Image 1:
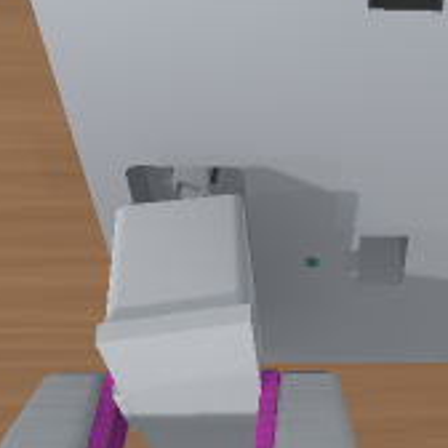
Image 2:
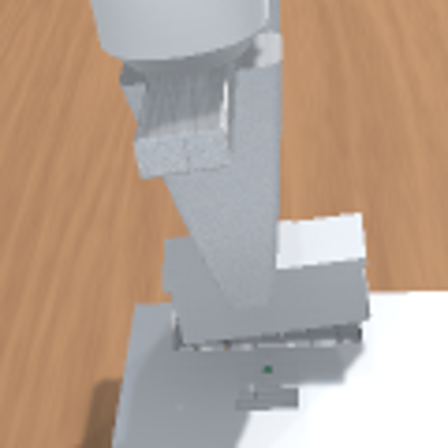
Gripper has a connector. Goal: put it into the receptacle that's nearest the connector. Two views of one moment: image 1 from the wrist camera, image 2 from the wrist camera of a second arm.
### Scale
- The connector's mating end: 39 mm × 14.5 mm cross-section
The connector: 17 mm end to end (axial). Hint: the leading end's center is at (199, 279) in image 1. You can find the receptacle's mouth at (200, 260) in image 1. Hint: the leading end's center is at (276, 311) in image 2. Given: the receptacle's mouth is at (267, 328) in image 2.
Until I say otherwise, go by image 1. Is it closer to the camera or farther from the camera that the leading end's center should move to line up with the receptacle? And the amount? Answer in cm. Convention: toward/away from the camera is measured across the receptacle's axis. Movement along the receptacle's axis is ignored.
Farther, 0.21 cm

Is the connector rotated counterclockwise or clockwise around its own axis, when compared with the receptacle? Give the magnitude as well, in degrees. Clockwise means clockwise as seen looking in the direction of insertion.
0 degrees

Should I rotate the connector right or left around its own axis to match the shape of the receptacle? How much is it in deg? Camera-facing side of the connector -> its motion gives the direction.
0 degrees

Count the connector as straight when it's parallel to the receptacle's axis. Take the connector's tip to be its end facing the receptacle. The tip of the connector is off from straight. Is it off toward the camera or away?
toward

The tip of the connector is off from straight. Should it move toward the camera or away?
away

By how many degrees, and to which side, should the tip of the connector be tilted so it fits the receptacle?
10° to the right

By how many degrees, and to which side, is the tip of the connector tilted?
10° to the left

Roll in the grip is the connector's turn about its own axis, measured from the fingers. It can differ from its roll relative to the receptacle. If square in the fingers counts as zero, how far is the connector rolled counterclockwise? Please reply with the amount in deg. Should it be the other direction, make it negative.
0
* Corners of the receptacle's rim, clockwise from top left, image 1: (123, 165), (243, 167), (259, 334), (166, 334)
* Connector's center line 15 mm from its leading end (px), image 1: (198, 392)
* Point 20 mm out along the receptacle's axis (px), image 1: (172, 399)
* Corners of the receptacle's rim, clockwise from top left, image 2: (176, 314), (358, 306), (362, 343), (172, 351)
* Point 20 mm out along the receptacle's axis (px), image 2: (262, 244)
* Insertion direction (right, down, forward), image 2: [0.02, 0.83, 0.55]
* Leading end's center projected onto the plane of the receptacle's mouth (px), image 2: (277, 330)
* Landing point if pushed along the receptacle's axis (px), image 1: (204, 252)
